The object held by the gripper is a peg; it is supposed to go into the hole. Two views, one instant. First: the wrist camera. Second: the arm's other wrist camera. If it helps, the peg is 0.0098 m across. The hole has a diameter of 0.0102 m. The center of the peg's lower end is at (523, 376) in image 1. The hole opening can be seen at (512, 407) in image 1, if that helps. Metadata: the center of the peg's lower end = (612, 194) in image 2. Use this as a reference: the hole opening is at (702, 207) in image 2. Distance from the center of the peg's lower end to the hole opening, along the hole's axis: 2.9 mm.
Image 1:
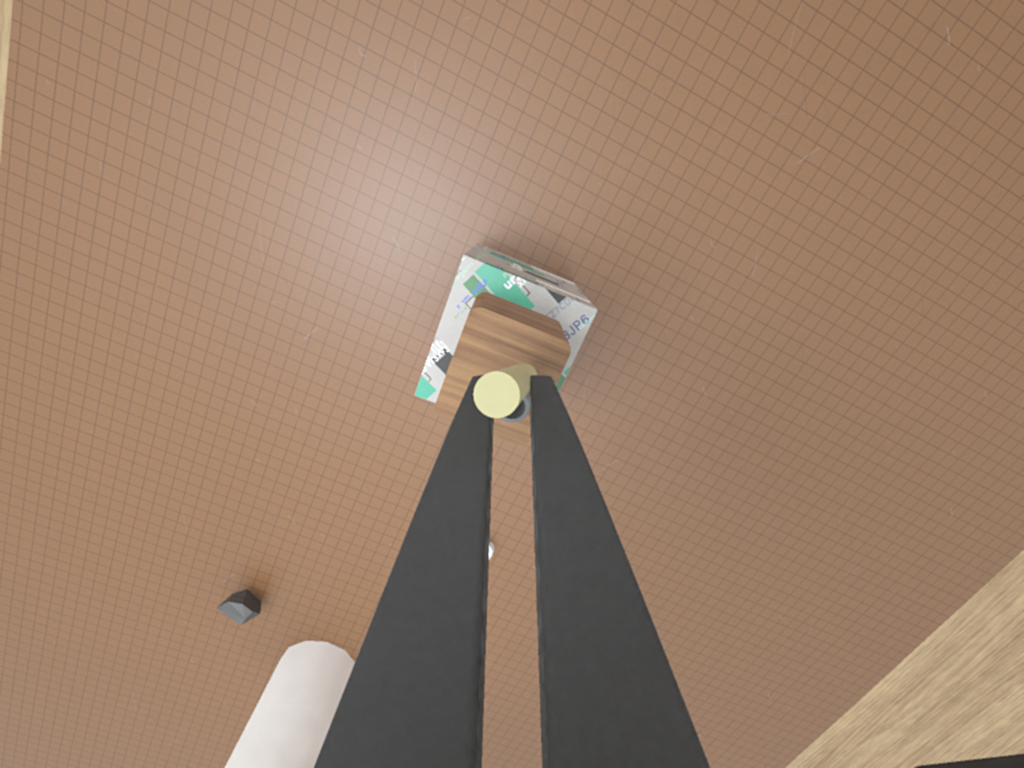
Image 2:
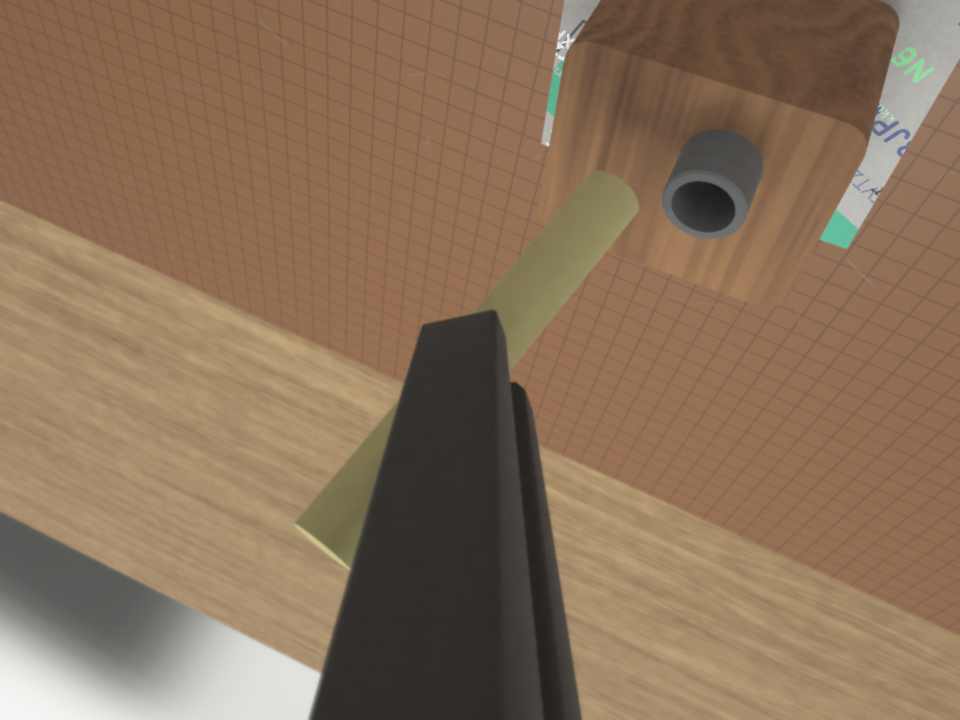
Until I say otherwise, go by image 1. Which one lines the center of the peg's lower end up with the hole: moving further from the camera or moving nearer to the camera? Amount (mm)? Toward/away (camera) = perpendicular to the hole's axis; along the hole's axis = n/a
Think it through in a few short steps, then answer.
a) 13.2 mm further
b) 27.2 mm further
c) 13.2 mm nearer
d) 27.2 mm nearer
Image 1: tip at (523, 376), hole at (512, 407)
Image 2: tip at (612, 194), hole at (702, 207)
Let g be the gap along the axis, d the offset away from image 1's camera, and s the offset to the right in image 1
s ≈ 4.7 mm
In image 1 it looks -11.1 mm out along the axis: 0.4 g + 0.92 d - 0.03 s = -11.1
In image 2 it looks 2.9 mm out along the axis: 0.66 g - 0.32 d - 0.68 s = 2.9
Solving: g = 2.9 mm, d = -13.2 mm
=> a
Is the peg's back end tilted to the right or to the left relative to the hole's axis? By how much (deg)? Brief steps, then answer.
Tip at (523, 376)
50 mm back along its center line: (507, 387)
If it were straight, that would be at (528, 441)
The difference has a component of 18.8 px to the left
At about 3.87 px/mm, that's 18.8 / 3.87 = 4.9 mm
Its back end leans asin(4.9 / 50) = 6° that way, so its tip points to the right
=> 6 degrees left
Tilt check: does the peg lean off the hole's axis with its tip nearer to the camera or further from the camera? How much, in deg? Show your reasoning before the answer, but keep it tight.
Tip at (523, 376)
50 mm back along its center line: (507, 387)
If it were straight, that would be at (528, 441)
The difference has a component of 50.6 px nearer to the camera
At about 3.53 px/mm, that's 50.6 / 3.53 = 14.3 mm
Its back end leans asin(14.3 / 50) = 17° that way, so its tip points further from the camera
=> 17 degrees further
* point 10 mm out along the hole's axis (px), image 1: (512, 418)
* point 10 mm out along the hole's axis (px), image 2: (685, 249)
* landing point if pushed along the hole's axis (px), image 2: (617, 183)
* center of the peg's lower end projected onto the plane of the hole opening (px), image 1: (523, 374)
